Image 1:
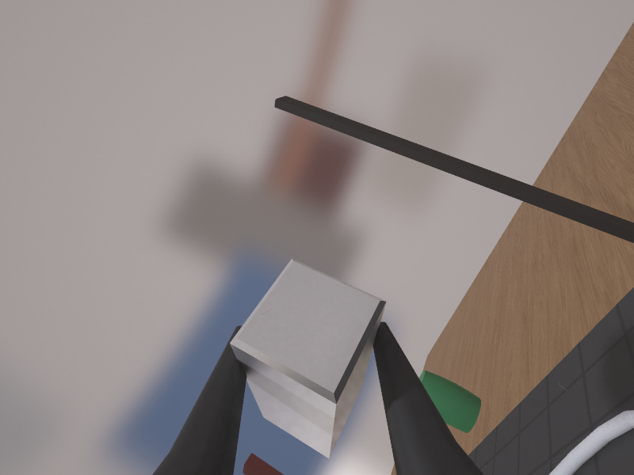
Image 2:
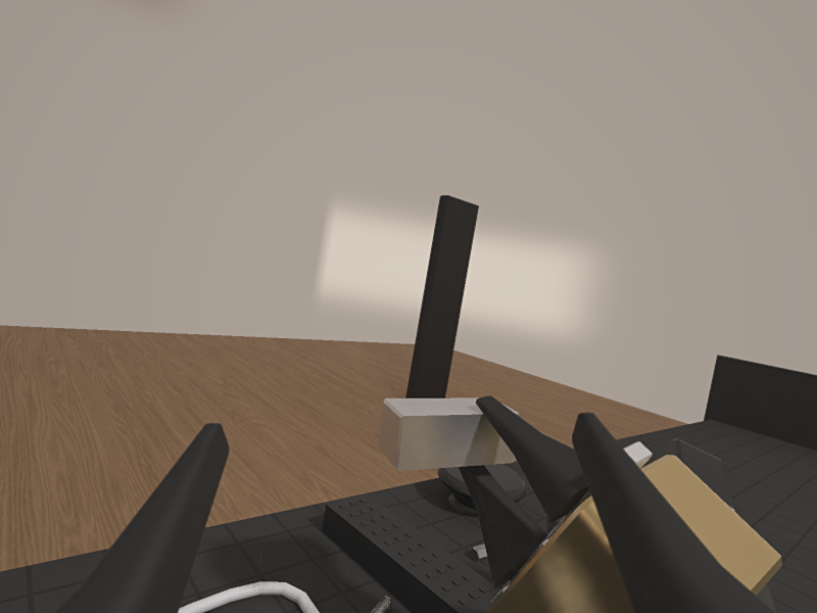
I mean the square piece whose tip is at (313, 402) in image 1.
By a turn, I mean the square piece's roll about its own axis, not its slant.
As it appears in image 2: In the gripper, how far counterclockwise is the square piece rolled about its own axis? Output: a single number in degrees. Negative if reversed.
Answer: +31

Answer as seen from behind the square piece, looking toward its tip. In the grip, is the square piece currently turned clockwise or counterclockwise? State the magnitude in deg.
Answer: 31° clockwise
